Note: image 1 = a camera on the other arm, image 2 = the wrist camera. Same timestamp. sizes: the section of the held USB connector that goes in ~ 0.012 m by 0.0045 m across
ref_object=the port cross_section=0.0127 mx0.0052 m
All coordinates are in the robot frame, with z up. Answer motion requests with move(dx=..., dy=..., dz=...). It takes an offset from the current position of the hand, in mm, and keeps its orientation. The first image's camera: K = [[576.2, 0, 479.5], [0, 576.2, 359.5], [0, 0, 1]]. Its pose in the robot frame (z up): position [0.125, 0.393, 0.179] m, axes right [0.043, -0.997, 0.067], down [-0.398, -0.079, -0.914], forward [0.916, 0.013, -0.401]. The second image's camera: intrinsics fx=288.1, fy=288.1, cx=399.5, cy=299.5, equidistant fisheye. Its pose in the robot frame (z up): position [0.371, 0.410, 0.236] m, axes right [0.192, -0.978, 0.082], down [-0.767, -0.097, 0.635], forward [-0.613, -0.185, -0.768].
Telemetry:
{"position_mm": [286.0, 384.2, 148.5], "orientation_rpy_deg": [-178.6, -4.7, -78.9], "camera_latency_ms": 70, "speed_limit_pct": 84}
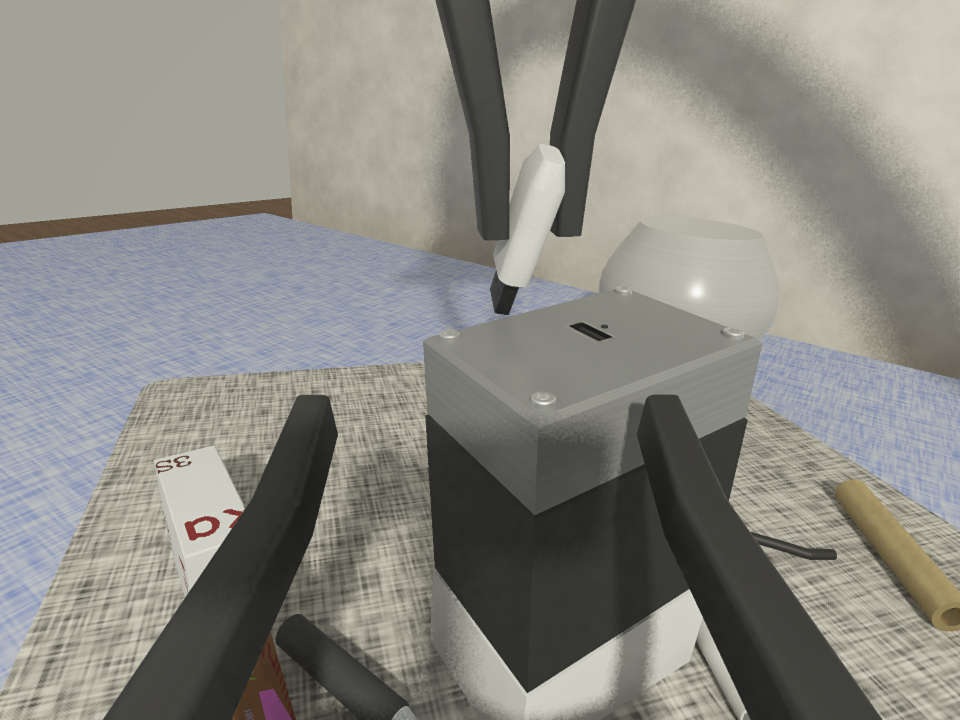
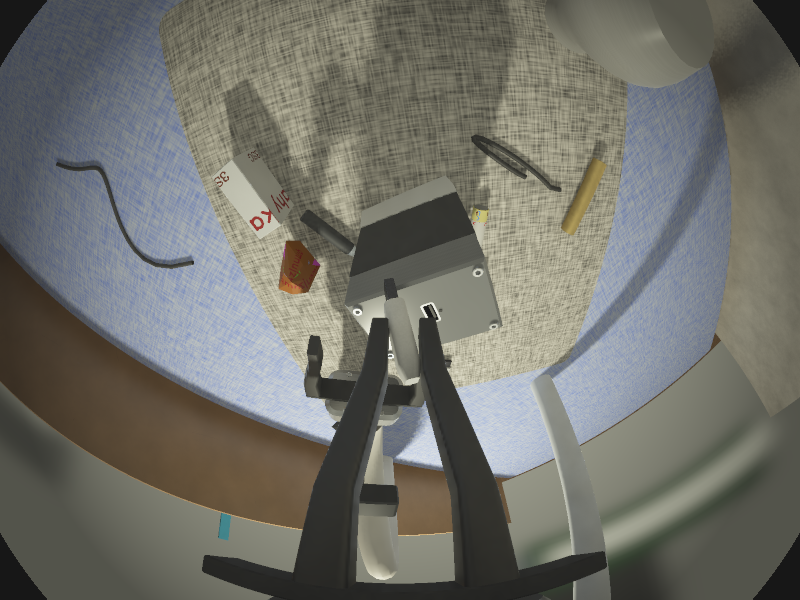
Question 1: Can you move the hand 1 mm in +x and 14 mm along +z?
move(dx=1.0, dy=0.0, dz=14.0)

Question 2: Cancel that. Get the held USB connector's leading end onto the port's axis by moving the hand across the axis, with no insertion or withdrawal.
move(dx=-16.2, dy=-25.5, dz=1.1)
